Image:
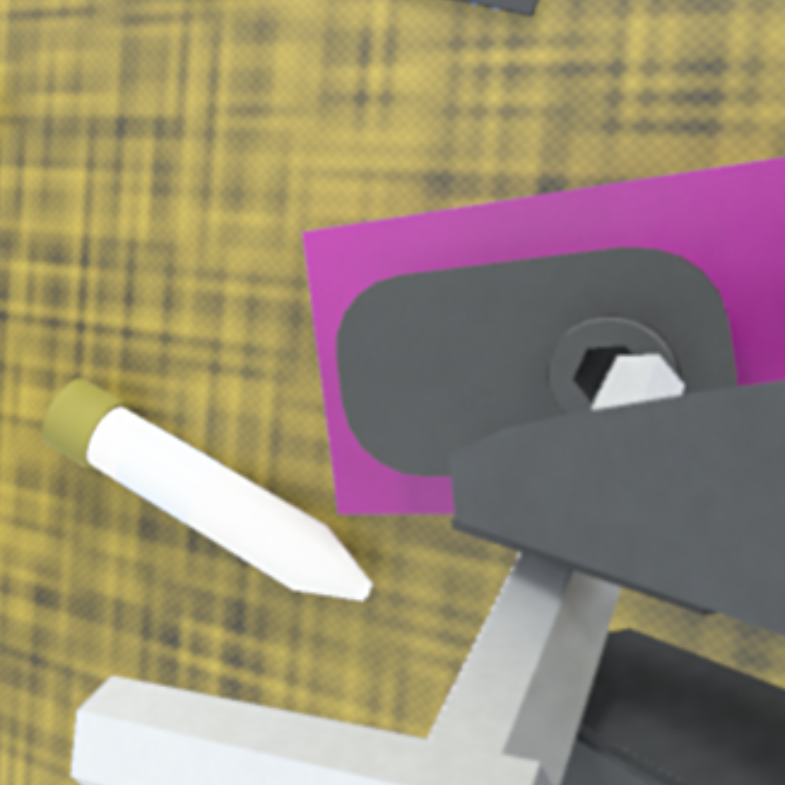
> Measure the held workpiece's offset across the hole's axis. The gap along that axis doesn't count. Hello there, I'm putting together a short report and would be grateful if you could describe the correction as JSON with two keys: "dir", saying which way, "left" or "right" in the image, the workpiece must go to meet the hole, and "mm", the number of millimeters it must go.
{"dir": "left", "mm": 5}
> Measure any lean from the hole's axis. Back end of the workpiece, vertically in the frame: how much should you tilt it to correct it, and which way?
14°, up
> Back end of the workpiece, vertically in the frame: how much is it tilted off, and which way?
14°, down
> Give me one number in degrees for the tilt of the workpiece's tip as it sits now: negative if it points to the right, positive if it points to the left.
-4°
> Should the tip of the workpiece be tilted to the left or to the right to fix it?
The tip should be tilted to the left.
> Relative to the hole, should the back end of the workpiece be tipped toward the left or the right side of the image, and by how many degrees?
Toward the right side, 4 degrees
